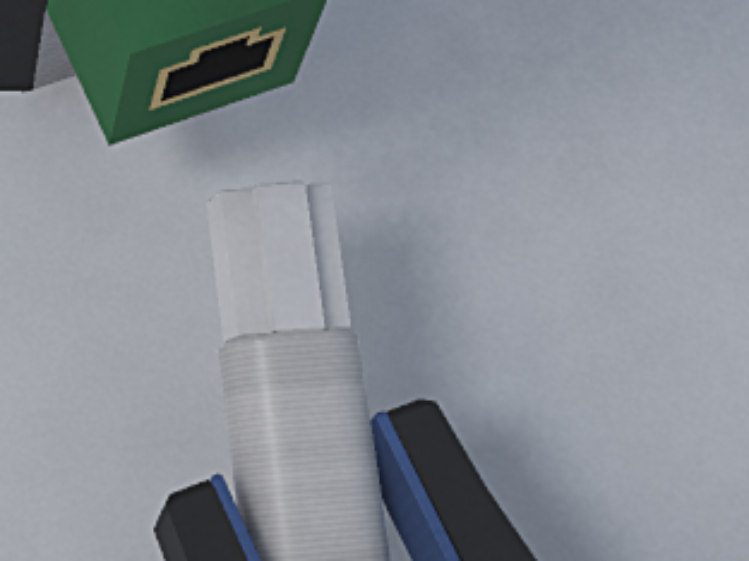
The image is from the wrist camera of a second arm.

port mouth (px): (216, 69)
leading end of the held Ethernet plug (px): (267, 191)
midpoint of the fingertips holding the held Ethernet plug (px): (289, 456)
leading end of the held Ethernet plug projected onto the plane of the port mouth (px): (209, 74)

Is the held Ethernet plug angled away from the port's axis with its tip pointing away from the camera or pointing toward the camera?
toward

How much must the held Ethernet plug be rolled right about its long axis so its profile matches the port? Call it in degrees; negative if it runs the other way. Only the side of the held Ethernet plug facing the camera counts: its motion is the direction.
-0.5

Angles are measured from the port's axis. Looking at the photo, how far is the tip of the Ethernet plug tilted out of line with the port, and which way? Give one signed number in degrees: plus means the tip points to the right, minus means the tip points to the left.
18.8°

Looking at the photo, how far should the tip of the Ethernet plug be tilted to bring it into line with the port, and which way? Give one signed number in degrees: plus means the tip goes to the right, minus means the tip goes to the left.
-18.8°
